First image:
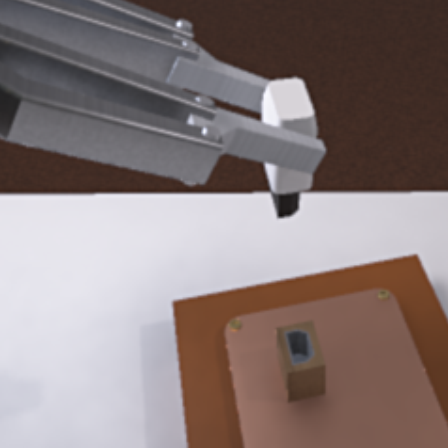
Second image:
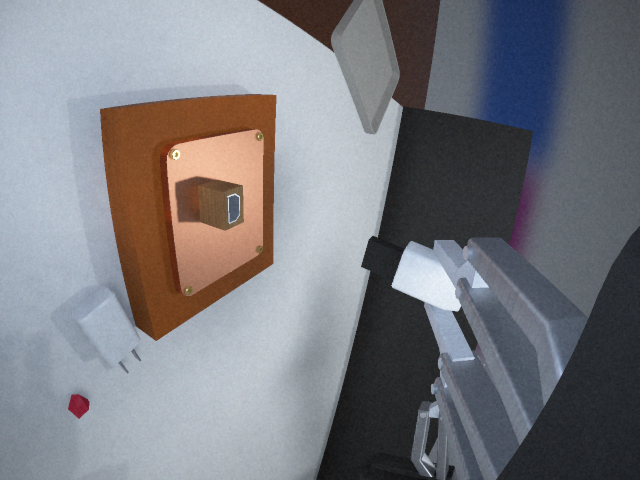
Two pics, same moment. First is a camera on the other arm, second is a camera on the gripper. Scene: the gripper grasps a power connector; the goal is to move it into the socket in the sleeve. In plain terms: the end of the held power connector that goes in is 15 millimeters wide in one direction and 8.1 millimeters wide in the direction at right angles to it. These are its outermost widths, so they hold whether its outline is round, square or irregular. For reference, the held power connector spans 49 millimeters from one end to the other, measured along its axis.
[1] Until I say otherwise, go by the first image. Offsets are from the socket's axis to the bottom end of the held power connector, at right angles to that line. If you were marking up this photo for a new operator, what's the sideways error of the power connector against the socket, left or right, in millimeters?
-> Left, 4 mm
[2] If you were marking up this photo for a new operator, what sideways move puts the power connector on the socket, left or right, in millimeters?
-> Right, 4 mm
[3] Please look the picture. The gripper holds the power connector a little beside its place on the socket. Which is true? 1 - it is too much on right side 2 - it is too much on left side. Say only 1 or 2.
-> 2
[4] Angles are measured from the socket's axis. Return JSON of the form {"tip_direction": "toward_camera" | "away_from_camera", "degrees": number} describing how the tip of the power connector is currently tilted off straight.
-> {"tip_direction": "away_from_camera", "degrees": 7.9}
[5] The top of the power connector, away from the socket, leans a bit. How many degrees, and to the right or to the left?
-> 4.0° to the right
